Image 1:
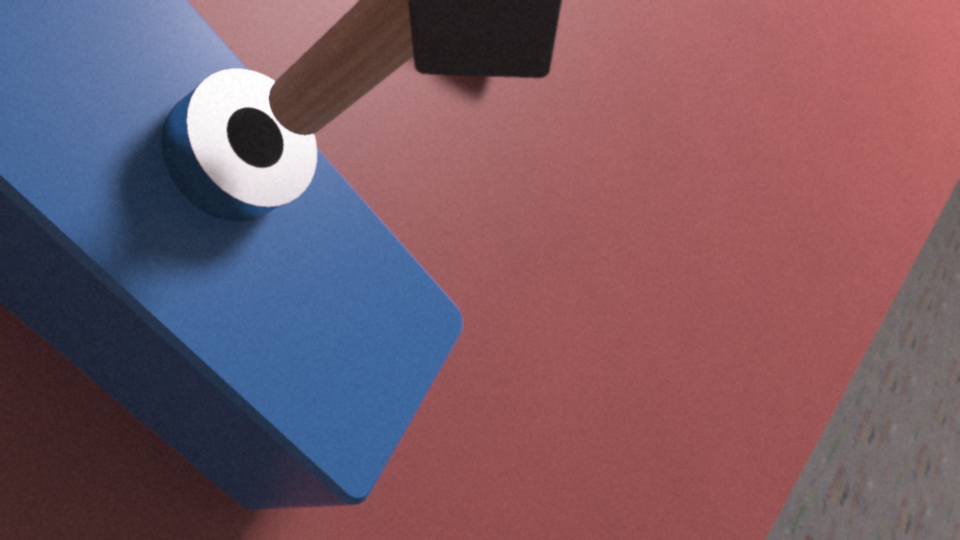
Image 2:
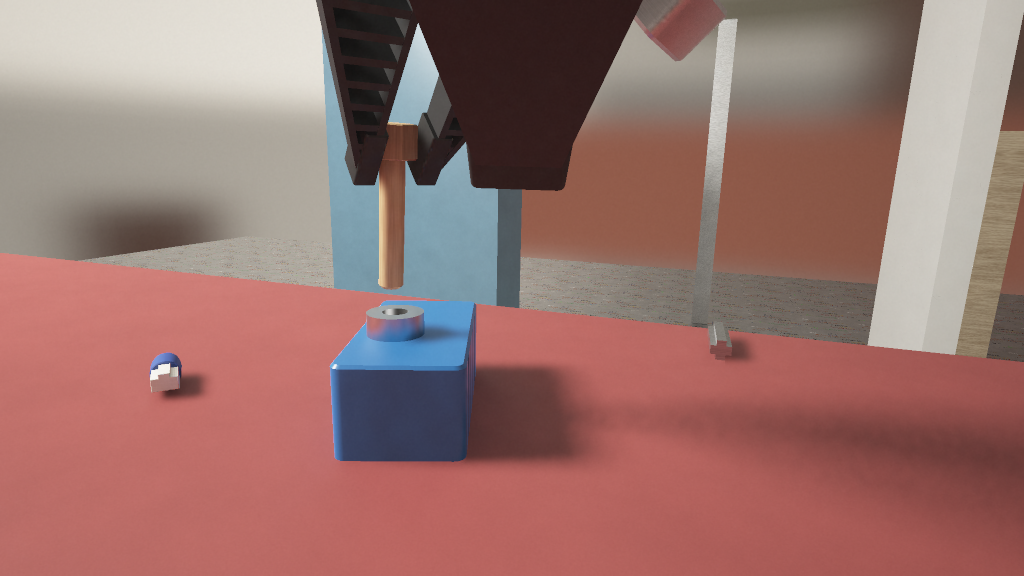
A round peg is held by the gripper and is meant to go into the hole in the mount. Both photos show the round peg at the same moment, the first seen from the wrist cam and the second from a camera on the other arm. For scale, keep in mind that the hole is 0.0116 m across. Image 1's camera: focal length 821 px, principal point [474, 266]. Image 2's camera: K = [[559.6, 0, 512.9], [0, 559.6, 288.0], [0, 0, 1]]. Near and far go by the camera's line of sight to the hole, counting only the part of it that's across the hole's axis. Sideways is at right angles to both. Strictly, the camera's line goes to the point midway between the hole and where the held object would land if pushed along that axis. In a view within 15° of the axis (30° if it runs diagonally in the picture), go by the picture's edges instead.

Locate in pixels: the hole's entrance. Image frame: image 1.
[255, 137]

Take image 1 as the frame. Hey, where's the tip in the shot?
[294, 108]

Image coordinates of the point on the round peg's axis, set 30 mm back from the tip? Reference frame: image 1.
[389, 25]

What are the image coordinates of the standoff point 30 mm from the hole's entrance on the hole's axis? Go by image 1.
[356, 72]

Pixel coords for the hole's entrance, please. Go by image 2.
[395, 311]

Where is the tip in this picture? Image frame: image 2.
[391, 286]

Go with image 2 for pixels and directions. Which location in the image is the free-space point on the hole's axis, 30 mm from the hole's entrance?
[393, 245]

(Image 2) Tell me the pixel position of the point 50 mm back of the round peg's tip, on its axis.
[392, 172]

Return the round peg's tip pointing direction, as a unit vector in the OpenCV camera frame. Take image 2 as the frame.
[-0.07, 0.95, 0.30]

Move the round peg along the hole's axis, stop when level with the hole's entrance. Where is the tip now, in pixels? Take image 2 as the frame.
[391, 311]

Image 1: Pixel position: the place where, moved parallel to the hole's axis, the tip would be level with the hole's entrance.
[259, 131]

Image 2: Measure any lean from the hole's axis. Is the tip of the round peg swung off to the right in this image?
No.

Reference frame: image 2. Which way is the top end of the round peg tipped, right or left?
It's tipped right.

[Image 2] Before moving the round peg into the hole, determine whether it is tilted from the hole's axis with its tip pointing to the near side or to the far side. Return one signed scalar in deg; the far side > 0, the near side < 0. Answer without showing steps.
5.5

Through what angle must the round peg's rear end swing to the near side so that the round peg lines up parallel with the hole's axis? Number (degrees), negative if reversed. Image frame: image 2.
-5.5
